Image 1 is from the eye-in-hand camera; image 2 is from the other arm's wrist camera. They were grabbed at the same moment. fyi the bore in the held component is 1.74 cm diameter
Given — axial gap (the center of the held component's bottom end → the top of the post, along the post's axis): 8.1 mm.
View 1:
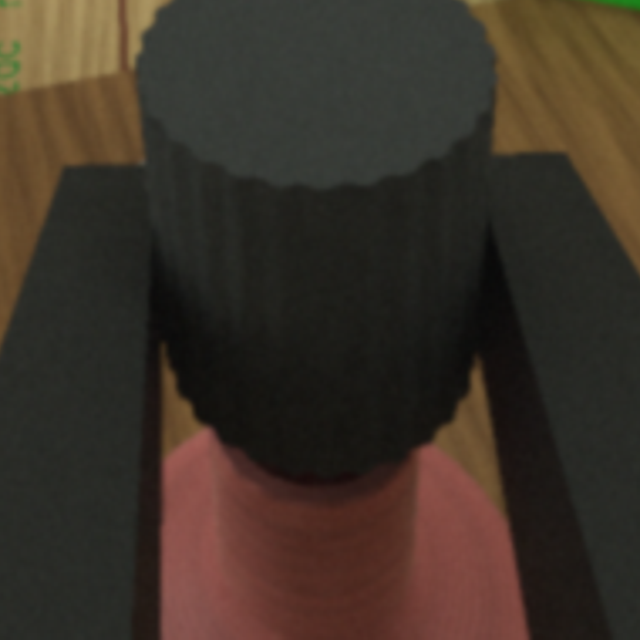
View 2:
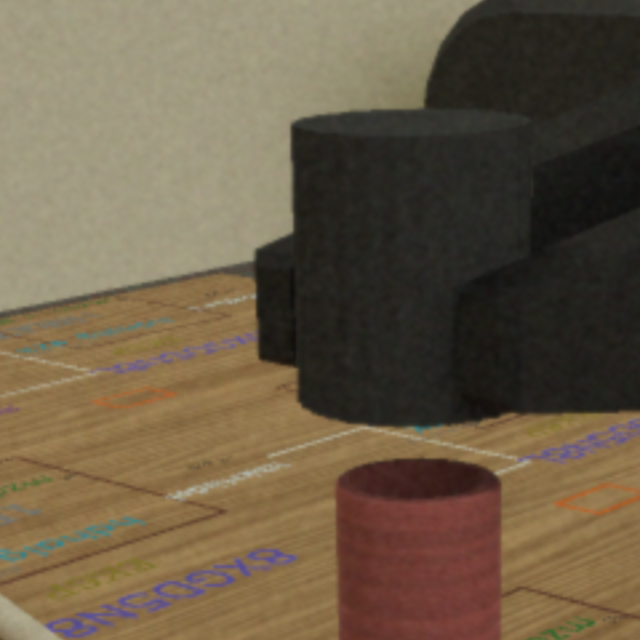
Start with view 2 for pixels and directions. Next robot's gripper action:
It's lined up and straight, so guide it straight on.
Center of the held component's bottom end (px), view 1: (318, 334)
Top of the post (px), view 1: (312, 405)
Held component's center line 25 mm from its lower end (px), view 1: (313, 74)
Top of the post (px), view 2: (417, 479)
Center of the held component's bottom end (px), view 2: (413, 397)
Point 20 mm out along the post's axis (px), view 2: (415, 277)
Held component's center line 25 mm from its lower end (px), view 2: (411, 138)
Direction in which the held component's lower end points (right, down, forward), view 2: [0.02, 0.96, 0.29]
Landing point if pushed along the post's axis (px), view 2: (414, 478)
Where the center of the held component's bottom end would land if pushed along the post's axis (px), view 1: (319, 405)
